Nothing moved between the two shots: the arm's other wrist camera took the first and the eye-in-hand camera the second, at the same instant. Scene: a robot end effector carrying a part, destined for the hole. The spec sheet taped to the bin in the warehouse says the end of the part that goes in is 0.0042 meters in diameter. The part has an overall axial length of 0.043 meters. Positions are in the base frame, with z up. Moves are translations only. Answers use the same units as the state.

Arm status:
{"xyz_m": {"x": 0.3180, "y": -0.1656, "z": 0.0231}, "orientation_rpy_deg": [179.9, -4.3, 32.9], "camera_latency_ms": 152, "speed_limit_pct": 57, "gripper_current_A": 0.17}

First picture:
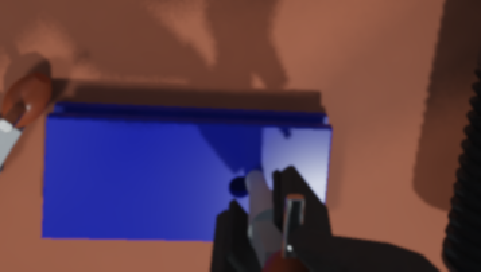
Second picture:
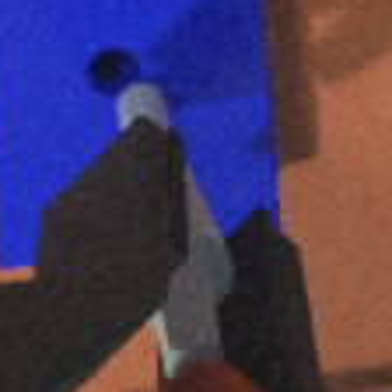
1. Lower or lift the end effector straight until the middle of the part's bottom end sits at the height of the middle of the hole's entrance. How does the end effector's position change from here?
{"x": 0.0000, "y": 0.0000, "z": -0.0004}
